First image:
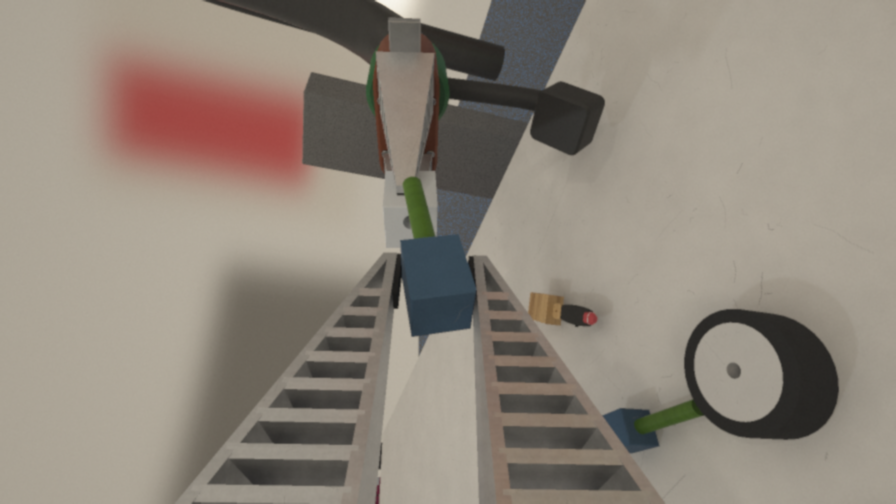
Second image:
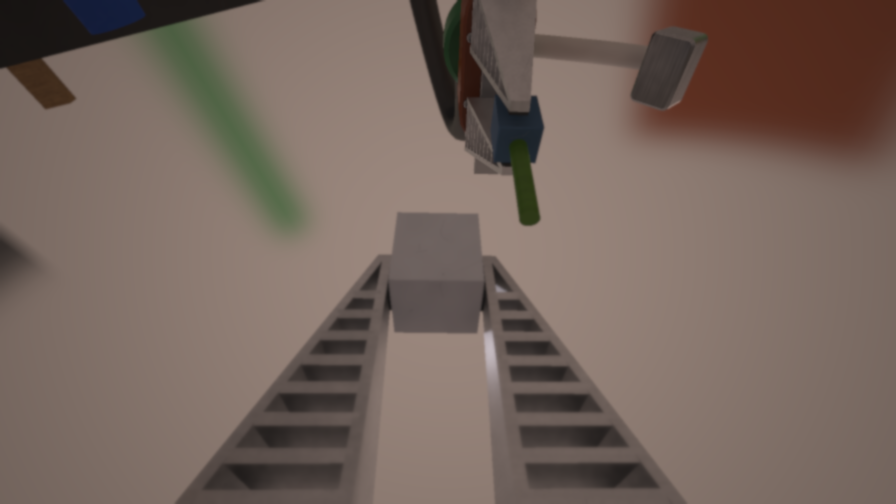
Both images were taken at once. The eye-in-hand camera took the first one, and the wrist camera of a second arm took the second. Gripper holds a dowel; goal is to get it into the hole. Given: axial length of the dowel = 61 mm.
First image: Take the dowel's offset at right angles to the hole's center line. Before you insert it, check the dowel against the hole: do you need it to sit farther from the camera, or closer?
Farther

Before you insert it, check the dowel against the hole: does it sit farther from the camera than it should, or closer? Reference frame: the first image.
Closer

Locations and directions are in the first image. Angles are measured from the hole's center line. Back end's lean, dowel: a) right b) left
a

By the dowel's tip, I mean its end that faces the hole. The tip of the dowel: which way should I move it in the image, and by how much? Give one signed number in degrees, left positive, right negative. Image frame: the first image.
-8°

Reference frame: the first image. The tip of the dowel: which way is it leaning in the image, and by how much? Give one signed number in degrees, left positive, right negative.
8°
